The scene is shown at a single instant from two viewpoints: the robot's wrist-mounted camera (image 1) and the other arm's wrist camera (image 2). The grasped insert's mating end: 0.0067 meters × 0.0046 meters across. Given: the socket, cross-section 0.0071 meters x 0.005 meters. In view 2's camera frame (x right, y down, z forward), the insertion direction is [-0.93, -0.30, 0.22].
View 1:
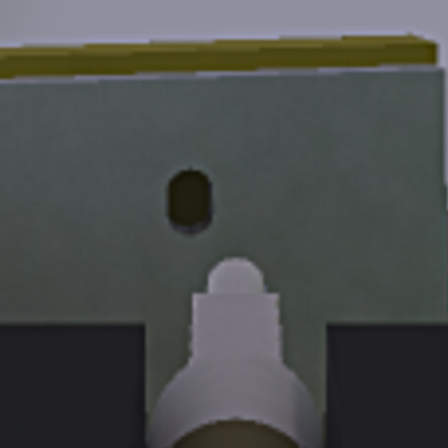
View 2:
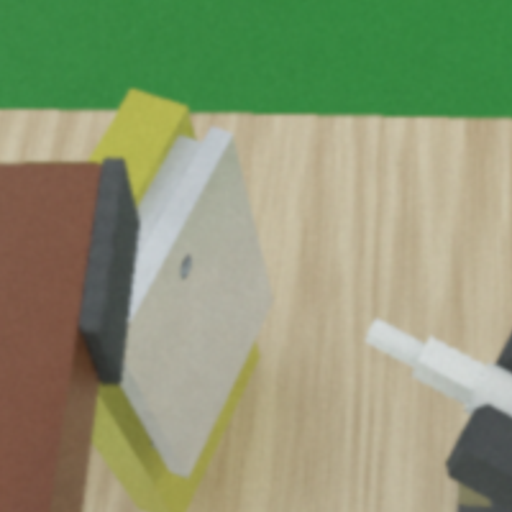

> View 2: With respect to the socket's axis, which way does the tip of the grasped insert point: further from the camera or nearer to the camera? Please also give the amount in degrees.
6.1° nearer
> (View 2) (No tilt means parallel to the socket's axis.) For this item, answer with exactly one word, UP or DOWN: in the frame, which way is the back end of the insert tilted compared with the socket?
DOWN
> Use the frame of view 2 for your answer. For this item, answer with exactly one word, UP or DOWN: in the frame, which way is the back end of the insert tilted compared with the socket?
DOWN
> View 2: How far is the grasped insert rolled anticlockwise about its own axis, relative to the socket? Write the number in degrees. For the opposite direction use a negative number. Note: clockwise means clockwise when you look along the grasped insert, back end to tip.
-0.9
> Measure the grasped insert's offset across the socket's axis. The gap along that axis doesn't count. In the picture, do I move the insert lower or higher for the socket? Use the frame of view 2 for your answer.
Move it lower in the picture.
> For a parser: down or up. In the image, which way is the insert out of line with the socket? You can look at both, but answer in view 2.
up
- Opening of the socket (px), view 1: [190, 202]
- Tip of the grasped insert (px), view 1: [235, 296]
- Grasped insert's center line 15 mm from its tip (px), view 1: [235, 376]
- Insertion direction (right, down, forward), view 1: [-0.10, -0.06, 0.99]
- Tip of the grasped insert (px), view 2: [371, 330]
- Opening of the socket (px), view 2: [186, 266]
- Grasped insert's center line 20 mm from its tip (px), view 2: [455, 375]
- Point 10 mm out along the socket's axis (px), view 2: [227, 281]
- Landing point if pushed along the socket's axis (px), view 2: [187, 264]
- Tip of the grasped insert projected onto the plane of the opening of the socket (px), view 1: [196, 202]
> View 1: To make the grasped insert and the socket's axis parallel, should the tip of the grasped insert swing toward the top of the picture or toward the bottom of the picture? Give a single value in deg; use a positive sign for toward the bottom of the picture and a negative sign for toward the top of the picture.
8.8
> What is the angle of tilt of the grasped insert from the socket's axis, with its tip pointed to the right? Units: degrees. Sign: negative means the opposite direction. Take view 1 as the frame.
5.4
